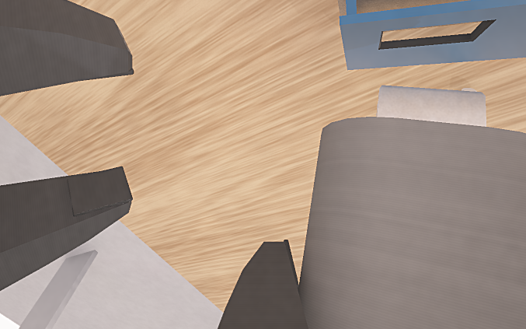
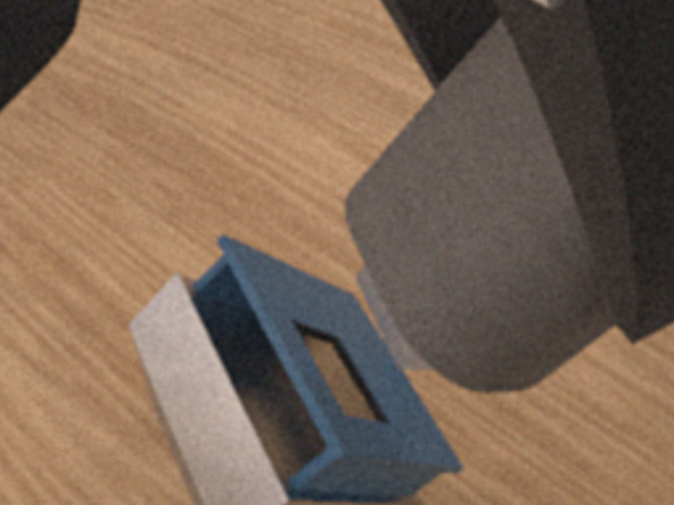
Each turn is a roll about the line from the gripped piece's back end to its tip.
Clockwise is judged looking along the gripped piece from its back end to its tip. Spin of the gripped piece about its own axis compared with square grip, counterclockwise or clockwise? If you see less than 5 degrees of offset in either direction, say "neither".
counterclockwise
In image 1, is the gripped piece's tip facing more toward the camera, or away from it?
away
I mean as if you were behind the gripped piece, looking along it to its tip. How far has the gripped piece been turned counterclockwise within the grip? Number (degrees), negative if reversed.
18
